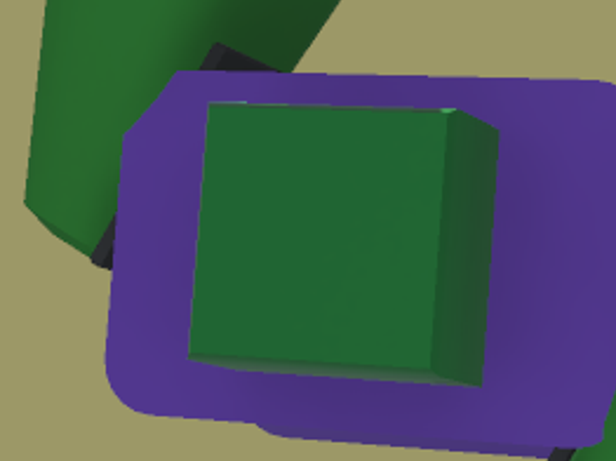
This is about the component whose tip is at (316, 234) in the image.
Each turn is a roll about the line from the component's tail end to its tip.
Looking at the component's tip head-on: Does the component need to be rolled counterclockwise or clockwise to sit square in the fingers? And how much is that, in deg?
27° clockwise

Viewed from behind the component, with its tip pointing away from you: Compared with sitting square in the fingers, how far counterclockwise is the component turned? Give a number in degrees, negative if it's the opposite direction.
-27
